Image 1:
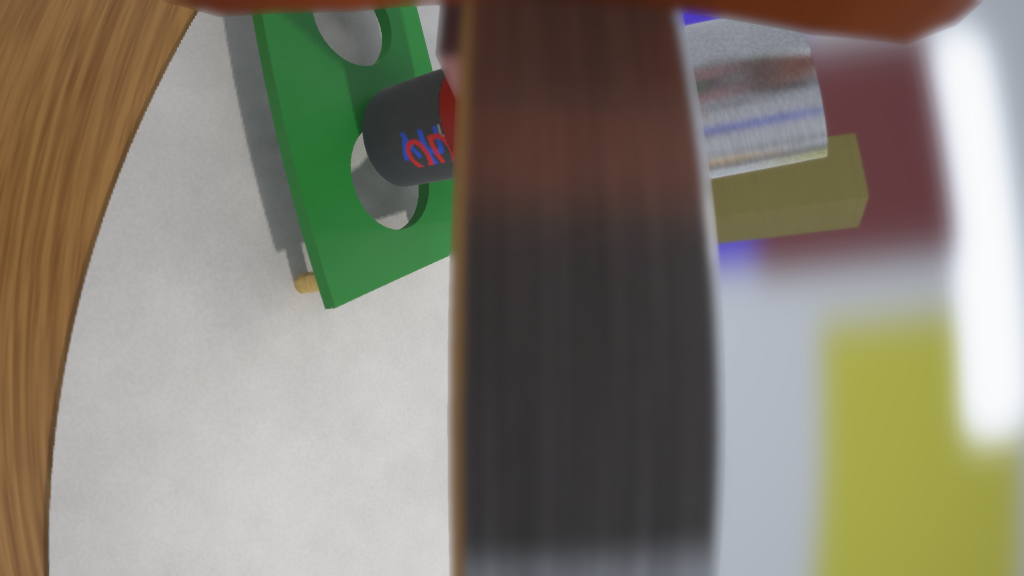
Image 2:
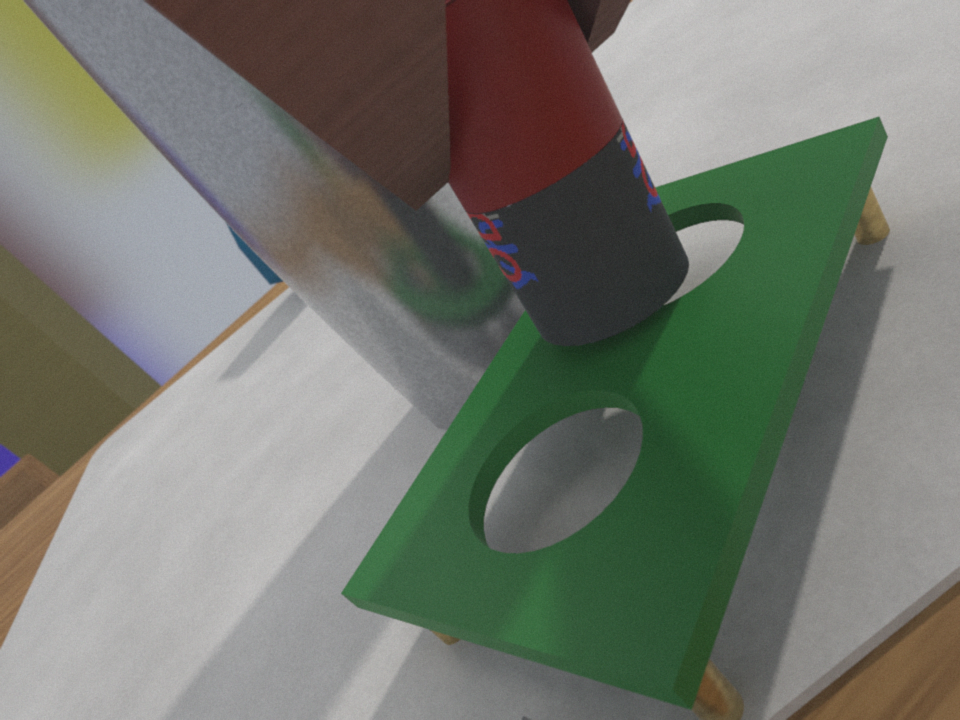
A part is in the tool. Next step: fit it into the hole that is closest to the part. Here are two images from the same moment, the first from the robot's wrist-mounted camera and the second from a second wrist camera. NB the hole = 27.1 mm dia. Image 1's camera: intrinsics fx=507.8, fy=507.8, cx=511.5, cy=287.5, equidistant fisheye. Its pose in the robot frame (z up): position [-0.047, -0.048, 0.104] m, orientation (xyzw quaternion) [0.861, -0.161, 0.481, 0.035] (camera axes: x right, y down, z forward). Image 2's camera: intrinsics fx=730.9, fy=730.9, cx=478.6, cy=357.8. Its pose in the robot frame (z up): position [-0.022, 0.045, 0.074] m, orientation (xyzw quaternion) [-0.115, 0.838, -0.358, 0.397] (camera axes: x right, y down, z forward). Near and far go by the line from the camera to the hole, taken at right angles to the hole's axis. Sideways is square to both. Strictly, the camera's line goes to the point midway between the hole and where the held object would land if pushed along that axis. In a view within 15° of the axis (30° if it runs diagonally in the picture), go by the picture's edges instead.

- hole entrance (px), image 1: [392, 175]
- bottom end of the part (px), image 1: [400, 136]
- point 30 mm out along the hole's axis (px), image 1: [492, 144]
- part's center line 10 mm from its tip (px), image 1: [429, 128]
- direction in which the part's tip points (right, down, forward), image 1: [-0.83, -0.01, 0.55]
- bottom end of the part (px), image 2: [611, 295]
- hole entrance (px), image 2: [662, 257]
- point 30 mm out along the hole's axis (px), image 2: [564, 102]
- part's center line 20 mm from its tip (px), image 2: [554, 188]
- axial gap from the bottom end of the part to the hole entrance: 1 mm
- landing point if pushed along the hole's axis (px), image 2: [615, 301]
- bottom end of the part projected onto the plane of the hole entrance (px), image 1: [396, 137]

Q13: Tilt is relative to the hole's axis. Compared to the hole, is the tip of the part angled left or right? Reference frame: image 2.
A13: Left.

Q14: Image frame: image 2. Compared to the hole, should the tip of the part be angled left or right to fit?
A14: Right.

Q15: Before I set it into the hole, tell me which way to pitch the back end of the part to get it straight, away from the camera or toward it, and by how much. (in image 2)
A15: Toward the camera by 2°

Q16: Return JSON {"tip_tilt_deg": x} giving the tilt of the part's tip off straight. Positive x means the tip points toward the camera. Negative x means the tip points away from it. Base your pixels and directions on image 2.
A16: {"tip_tilt_deg": 2}

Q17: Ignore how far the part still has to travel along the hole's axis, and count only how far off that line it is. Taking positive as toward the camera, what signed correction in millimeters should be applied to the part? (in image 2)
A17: -4 mm

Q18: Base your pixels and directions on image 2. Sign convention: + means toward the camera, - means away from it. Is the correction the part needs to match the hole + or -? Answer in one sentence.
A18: The correction is -.

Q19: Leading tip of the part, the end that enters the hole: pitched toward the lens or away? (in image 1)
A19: Away

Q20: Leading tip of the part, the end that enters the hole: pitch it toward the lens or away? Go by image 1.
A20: Toward the lens

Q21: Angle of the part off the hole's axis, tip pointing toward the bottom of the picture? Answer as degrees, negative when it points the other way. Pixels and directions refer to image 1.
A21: -5
